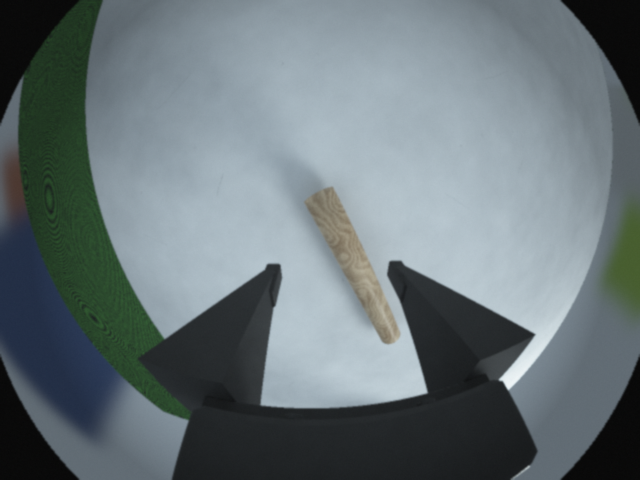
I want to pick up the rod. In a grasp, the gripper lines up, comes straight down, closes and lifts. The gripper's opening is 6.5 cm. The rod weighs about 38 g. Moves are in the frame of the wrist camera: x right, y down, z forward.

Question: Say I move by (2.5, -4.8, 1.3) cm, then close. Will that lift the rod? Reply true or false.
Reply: false
